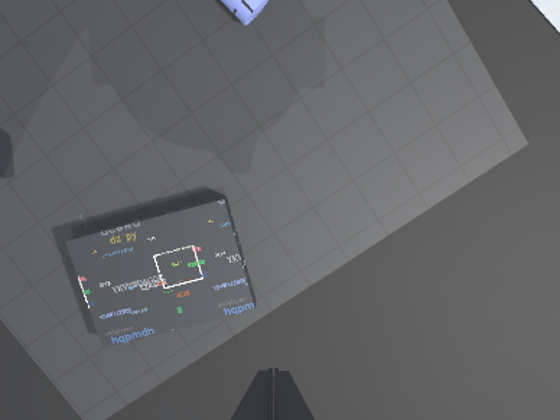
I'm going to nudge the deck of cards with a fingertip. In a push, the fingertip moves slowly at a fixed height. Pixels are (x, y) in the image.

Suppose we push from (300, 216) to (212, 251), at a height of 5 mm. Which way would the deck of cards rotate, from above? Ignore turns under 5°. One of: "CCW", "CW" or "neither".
neither

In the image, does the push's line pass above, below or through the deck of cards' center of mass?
Through it

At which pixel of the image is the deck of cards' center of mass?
(164, 272)
